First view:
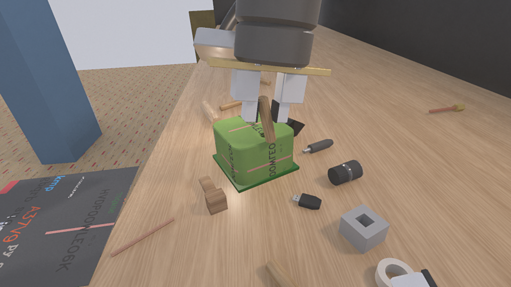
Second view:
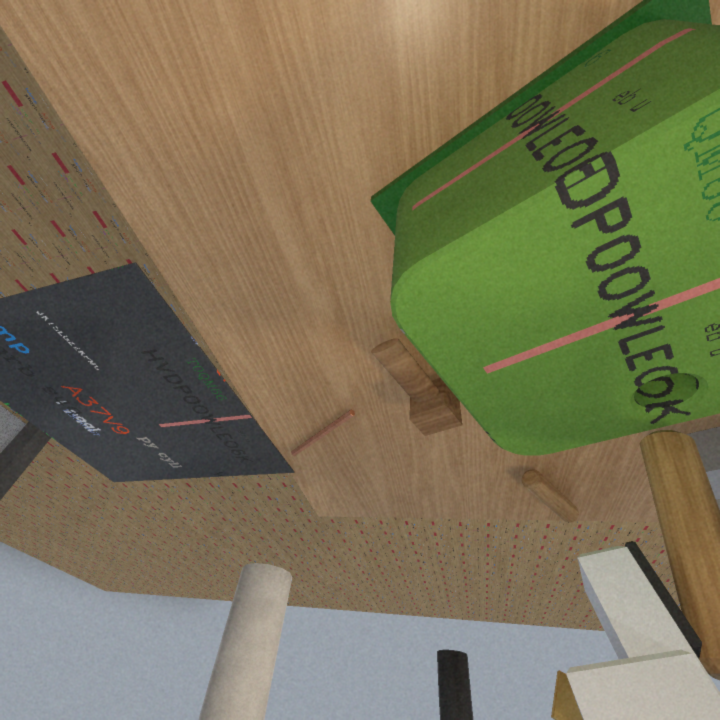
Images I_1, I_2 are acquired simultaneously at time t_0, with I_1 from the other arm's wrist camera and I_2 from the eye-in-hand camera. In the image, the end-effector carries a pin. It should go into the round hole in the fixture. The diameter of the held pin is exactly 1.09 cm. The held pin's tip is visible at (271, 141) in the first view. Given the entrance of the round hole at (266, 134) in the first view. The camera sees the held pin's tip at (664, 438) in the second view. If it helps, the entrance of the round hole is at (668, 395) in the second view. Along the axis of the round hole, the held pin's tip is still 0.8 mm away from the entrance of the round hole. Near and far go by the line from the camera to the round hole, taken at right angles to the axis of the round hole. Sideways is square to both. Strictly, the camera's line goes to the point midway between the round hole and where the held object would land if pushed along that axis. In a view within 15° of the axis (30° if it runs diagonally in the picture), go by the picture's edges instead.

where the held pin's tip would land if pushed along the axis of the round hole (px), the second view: (663, 435)
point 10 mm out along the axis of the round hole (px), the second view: (691, 431)
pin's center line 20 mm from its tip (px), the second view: (688, 516)
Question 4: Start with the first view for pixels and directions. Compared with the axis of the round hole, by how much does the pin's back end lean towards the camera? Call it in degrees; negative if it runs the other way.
+3
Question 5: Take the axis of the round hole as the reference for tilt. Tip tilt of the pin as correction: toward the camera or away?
As correction, the tip should be tilted 3° toward the camera.
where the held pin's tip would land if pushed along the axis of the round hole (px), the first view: (271, 141)
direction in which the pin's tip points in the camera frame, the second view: [0.27, -0.72, 0.64]
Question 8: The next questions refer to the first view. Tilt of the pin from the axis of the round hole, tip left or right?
right
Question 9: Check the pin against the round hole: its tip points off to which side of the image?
Right
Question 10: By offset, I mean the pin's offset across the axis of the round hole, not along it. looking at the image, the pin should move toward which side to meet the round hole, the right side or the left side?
the left side
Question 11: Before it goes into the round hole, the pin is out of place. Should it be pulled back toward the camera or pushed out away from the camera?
Pushed out
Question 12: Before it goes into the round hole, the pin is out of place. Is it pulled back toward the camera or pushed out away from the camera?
Pulled back
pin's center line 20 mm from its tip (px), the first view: (267, 124)
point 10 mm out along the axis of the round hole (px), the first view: (266, 125)
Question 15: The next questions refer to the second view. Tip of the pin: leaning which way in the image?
Right
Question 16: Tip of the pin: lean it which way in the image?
Left
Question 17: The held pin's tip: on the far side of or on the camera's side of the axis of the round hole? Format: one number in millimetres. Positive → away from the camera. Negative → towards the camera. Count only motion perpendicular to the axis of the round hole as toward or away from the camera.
+15.6
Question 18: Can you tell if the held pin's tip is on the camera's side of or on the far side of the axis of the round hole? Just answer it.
far side
